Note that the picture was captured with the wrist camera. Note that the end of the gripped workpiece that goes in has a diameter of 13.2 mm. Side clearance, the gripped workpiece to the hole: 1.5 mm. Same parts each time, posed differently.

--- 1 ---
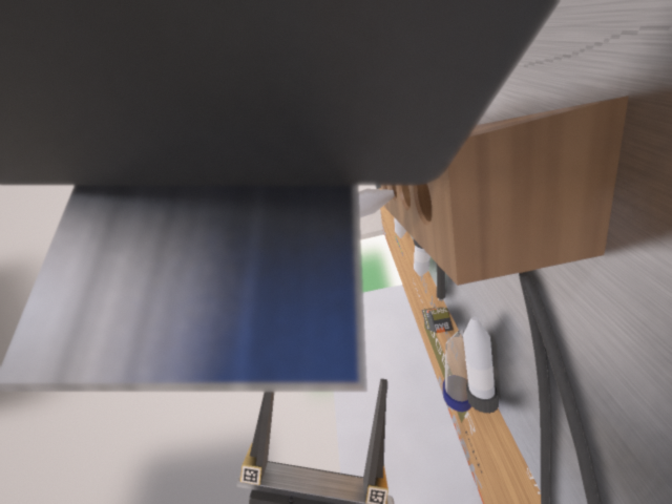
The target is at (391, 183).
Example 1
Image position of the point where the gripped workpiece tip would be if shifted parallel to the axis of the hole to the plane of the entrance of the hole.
(394, 192)

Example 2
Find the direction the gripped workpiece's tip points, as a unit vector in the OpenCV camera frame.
[0.91, -0.26, -0.32]

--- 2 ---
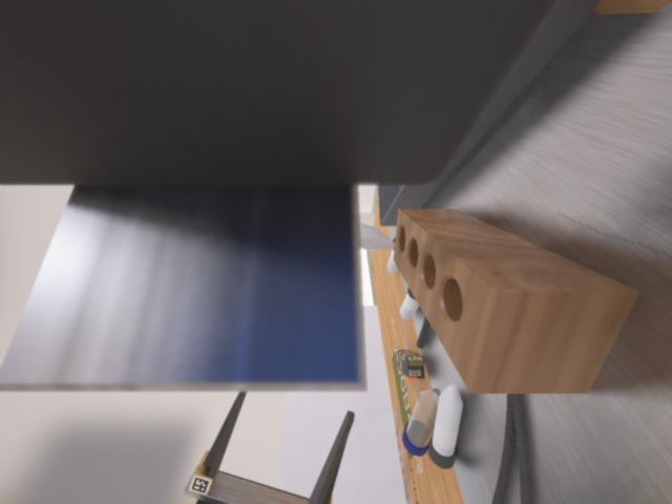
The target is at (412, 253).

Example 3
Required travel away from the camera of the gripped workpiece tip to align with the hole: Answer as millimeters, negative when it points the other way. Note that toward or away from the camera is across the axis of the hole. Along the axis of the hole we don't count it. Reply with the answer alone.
+4

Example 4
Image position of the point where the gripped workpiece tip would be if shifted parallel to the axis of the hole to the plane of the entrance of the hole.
(415, 246)

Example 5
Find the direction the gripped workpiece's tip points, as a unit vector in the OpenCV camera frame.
[0.94, 0.32, -0.12]

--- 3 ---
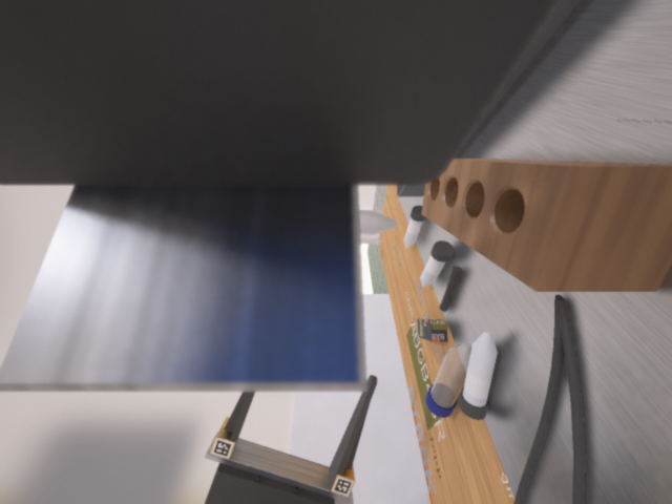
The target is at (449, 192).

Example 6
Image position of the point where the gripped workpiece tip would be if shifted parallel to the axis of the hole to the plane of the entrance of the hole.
(448, 224)

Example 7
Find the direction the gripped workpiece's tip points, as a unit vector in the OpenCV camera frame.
[1.00, 0.06, -0.04]
